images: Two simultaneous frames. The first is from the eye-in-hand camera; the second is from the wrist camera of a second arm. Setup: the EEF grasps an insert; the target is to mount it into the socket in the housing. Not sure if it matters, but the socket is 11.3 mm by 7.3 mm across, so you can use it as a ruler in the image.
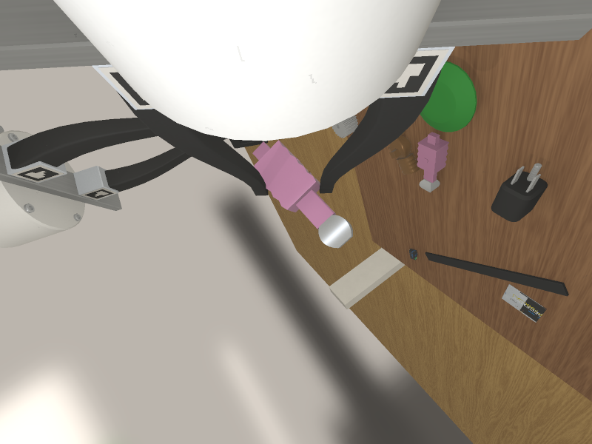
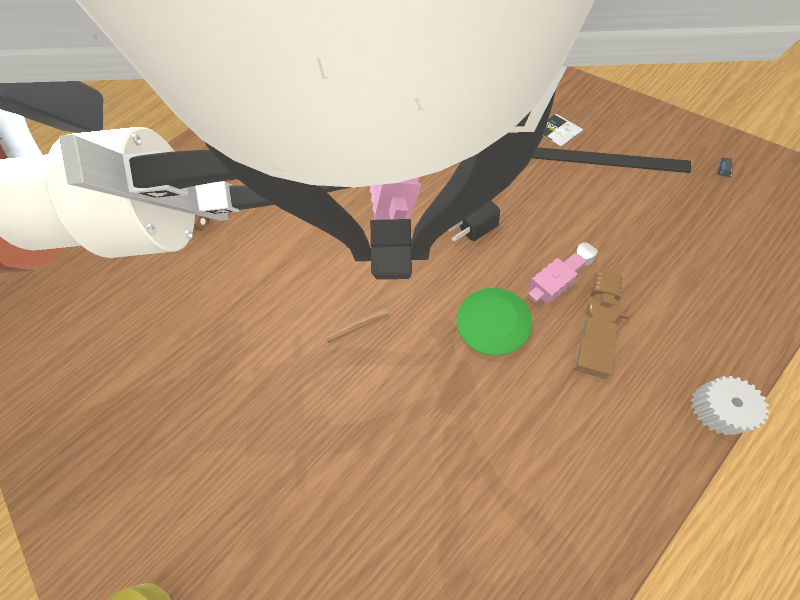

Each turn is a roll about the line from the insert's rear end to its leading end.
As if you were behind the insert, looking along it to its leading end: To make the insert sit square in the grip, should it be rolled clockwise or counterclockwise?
clockwise

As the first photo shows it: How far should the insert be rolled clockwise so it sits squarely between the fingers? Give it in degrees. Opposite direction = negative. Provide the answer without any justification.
18

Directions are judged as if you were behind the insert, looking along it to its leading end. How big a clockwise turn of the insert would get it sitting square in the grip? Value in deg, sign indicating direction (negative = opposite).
18
